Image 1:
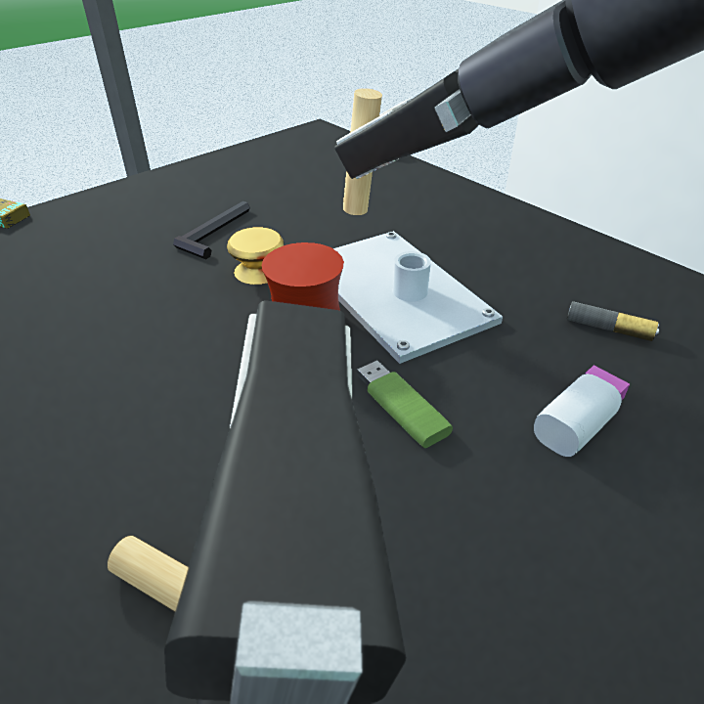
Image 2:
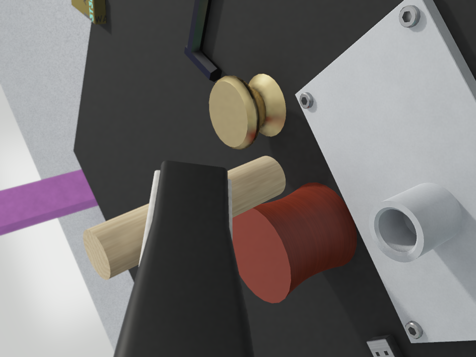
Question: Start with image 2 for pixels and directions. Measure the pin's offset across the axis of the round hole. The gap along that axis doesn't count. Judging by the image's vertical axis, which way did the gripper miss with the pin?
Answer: Up

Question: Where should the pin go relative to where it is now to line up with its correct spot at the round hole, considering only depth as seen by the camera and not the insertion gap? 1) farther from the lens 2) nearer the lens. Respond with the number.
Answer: 2

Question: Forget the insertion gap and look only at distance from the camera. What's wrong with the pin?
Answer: Too far from the camera.

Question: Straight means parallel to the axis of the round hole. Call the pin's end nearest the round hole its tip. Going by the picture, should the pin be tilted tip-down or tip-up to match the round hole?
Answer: tip-down

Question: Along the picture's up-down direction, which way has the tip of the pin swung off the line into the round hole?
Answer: Upward

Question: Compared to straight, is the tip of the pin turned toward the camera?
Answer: No
